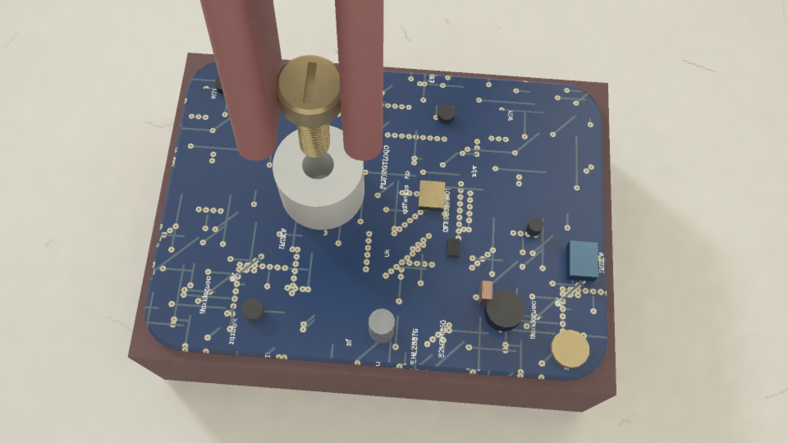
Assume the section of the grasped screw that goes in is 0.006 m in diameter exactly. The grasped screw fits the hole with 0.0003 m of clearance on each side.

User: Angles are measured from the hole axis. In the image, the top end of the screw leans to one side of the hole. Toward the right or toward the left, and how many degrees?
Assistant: Toward the right, 2.6°
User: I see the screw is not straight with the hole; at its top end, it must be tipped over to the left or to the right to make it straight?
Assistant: It must be tipped to the left.
